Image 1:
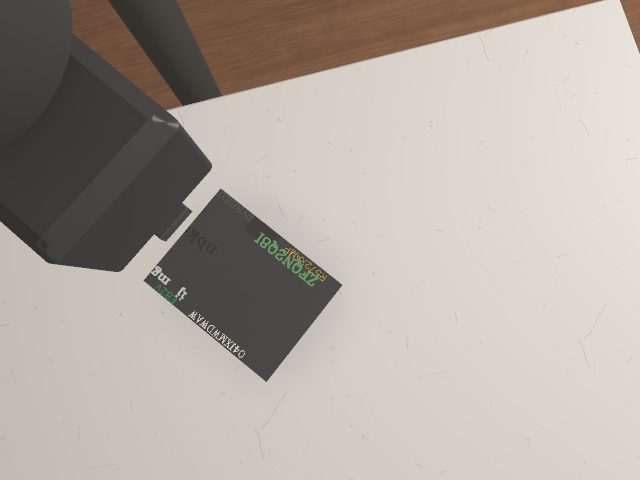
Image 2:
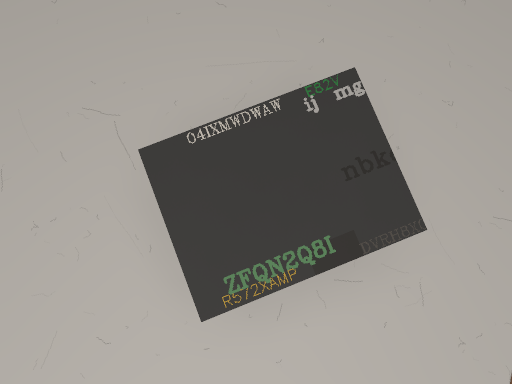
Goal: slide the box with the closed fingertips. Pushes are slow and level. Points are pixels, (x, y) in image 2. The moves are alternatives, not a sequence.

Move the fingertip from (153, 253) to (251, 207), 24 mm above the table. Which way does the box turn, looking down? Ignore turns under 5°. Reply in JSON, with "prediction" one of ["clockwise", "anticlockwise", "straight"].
{"prediction": "straight"}

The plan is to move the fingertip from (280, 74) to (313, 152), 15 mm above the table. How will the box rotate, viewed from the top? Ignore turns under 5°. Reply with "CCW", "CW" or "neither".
CW

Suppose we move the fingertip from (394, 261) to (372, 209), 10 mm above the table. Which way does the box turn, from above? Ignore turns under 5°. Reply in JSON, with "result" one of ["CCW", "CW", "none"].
{"result": "CCW"}
